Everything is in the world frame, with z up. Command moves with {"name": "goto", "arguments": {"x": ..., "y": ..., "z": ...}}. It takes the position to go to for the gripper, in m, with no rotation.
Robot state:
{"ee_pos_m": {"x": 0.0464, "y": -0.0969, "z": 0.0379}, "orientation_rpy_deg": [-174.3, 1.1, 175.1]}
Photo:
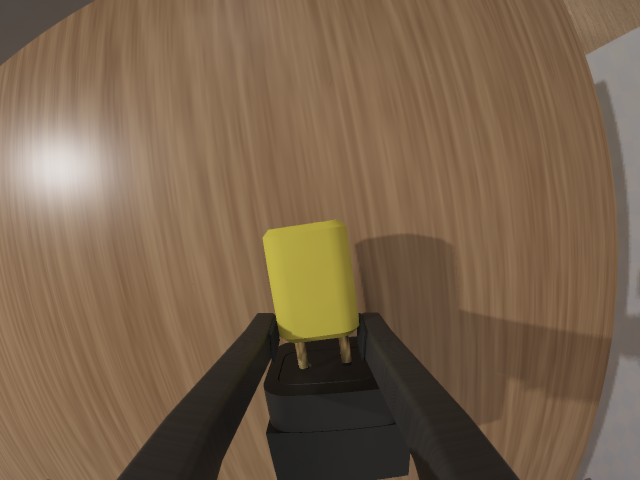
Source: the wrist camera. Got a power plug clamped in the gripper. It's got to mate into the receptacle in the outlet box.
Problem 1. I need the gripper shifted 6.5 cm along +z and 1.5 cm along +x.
{"name": "goto", "arguments": {"x": 0.0614, "y": -0.0969, "z": 0.1029}}
